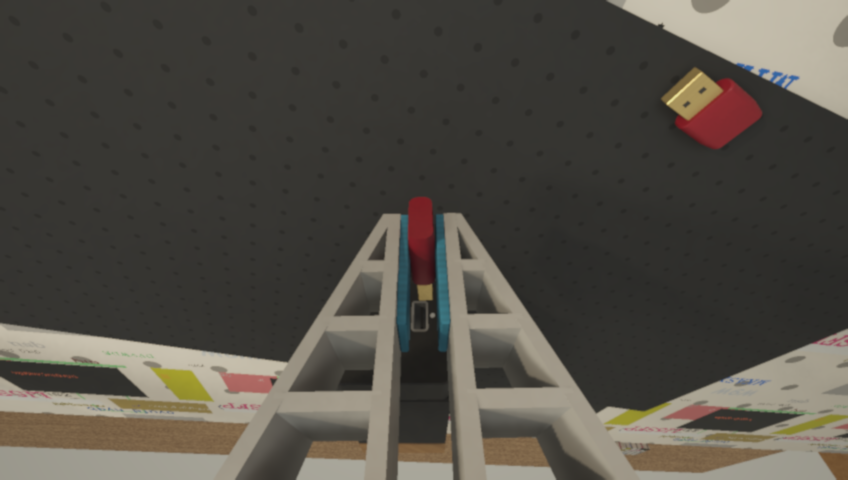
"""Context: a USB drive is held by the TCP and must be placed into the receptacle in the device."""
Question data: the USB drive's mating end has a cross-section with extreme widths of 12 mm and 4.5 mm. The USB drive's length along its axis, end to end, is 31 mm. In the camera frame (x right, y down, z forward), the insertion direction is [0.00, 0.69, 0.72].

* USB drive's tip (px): [425, 285]
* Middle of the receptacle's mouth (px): [419, 315]
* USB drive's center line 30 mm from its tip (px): [420, 219]
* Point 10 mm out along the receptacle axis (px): [419, 302]
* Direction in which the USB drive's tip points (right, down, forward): [0.04, 0.70, 0.71]
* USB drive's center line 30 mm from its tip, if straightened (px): [425, 221]
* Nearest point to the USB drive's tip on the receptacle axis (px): [418, 266]
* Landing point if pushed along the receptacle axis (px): [425, 333]
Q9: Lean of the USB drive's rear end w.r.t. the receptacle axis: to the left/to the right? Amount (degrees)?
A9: Left, 2 degrees
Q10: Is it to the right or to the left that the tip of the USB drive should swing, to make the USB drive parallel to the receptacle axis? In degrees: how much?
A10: Left, 2 degrees
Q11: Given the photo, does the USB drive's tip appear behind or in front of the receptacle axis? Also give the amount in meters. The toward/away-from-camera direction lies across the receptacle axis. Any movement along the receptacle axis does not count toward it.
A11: In front, 0.0082 m
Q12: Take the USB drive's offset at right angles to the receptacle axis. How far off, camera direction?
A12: 8.2 mm too close to the camera.
